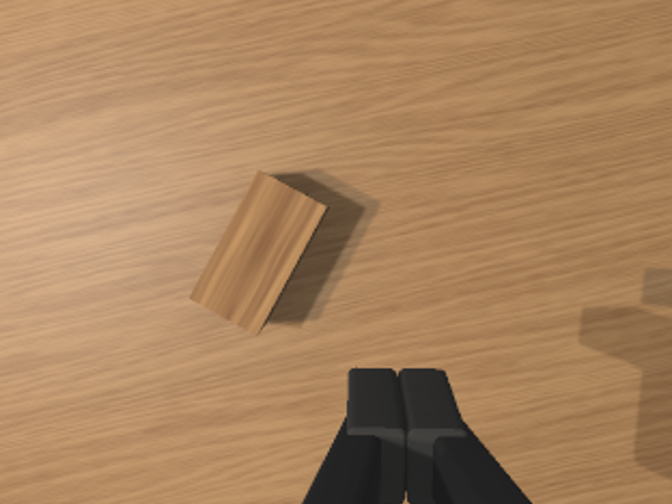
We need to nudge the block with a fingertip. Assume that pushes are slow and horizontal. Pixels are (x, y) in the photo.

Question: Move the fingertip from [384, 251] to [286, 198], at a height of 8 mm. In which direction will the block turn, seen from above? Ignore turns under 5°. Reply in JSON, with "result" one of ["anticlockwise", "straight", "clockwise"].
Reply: {"result": "anticlockwise"}
